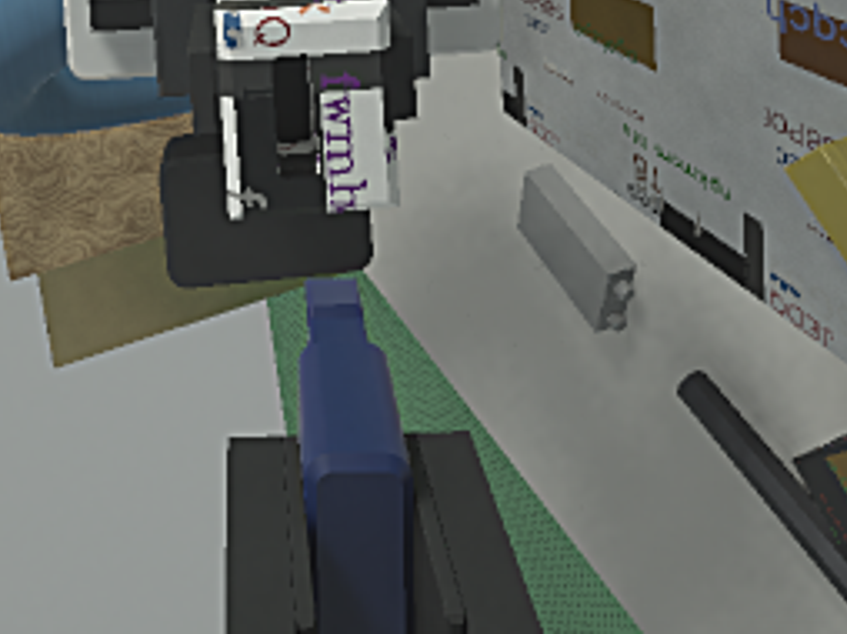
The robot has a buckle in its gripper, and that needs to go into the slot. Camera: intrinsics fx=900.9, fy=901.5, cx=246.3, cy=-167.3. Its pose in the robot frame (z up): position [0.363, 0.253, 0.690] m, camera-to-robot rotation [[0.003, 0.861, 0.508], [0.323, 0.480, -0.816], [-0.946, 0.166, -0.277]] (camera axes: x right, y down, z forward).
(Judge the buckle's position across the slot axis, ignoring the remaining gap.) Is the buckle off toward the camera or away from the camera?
away from the camera

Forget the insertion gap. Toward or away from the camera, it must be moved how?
Toward the camera

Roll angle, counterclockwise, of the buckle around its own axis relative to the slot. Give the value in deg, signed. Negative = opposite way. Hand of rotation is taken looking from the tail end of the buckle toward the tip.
-2.8

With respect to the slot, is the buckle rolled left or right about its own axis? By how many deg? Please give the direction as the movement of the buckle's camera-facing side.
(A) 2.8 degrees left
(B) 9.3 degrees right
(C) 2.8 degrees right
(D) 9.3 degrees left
C

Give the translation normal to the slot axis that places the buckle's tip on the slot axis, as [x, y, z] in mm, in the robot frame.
[-8.7, -4.6, -0.5]

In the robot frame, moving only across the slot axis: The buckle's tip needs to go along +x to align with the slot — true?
No

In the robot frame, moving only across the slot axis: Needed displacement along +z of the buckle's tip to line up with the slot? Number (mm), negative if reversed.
-0.5

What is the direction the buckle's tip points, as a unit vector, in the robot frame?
[0.46, -0.83, -0.31]

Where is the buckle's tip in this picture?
(332, 355)

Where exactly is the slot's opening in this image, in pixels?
(295, 116)

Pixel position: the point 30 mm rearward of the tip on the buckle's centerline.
(356, 562)

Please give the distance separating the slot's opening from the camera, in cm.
17.5 cm

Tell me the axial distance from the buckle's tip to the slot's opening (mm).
54.8 mm

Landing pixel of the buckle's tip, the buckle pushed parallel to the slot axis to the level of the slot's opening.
(301, 169)

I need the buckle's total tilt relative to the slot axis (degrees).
1.8 degrees
